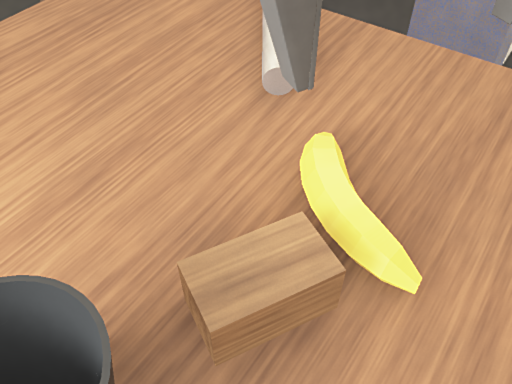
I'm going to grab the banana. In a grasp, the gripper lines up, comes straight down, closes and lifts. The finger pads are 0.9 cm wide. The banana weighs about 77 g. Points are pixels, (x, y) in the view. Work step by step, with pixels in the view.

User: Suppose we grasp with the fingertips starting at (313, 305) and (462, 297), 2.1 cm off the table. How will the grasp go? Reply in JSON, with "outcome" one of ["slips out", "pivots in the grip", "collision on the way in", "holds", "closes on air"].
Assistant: Way in: a finger hits the block at (315, 284).
Answer: {"outcome": "collision on the way in"}
